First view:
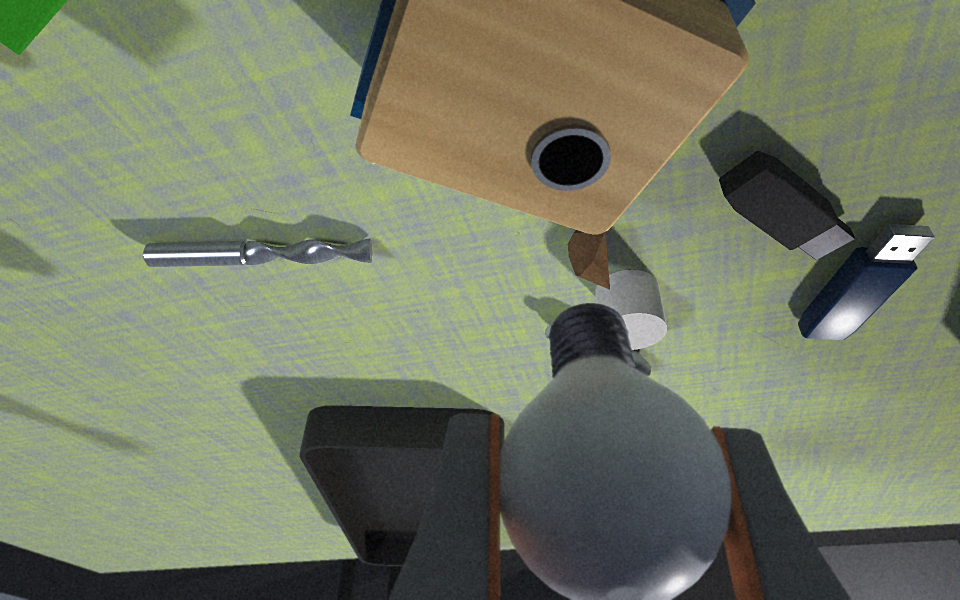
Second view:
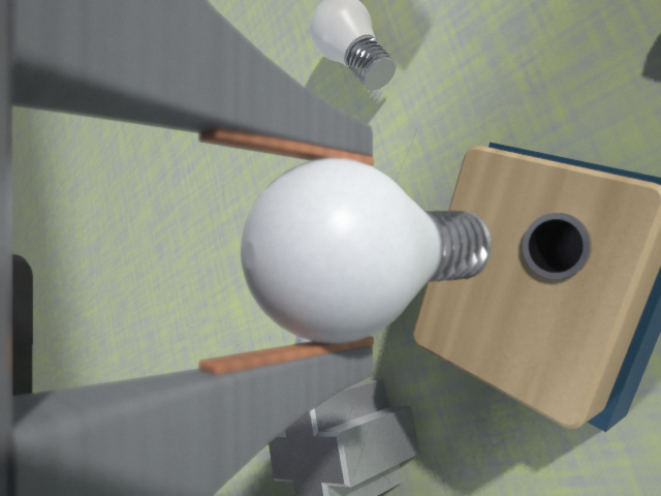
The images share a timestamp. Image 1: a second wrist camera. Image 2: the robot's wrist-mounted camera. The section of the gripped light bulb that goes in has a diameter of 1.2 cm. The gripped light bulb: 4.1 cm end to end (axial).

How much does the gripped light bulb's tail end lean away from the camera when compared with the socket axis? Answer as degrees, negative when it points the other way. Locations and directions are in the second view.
14
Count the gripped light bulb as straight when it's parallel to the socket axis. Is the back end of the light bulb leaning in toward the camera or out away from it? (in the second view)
away
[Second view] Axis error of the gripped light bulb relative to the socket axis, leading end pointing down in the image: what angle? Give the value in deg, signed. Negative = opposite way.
-3
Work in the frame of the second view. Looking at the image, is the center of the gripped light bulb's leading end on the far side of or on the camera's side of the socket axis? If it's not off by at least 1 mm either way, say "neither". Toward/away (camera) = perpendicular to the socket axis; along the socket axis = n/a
neither
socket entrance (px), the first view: [570, 161]
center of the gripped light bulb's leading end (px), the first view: [587, 330]
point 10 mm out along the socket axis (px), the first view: [574, 197]
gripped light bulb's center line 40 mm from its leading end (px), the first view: [624, 589]
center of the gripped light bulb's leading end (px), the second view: [466, 244]
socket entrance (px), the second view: [554, 245]
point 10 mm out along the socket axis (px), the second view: [536, 245]
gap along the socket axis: 39.7 mm
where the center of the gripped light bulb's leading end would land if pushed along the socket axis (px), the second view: [554, 246]
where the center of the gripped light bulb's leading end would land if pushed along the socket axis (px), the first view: [570, 161]
